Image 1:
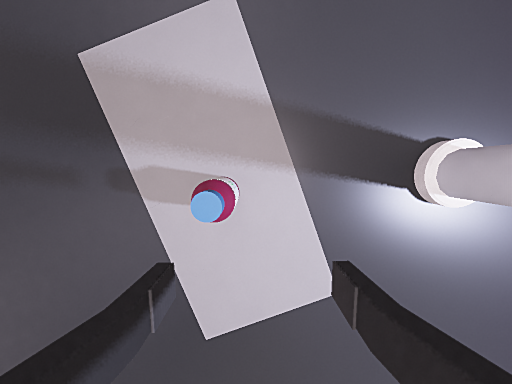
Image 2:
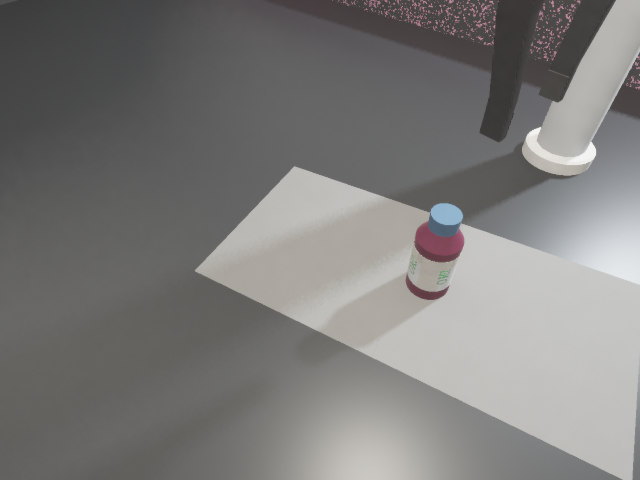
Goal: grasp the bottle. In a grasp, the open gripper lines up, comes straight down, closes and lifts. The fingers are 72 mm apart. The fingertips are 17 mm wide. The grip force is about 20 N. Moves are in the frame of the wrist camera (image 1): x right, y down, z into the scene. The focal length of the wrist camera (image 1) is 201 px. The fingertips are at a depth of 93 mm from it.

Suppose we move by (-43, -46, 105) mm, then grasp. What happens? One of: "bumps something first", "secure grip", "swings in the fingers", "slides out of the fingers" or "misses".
slides out of the fingers

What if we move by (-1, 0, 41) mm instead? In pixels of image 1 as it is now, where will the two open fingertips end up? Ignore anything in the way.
(198, 252) and (307, 251)

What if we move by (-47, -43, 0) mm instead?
(73, 185) and (230, 185)

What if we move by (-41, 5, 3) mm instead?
(91, 286) and (243, 284)

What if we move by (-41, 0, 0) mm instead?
(86, 279) and (243, 278)

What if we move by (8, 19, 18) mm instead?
(203, 299) and (334, 297)

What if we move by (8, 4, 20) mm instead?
(203, 271) and (331, 270)

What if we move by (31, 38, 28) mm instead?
(246, 323) and (365, 321)

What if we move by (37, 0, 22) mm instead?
(256, 263) and (382, 261)
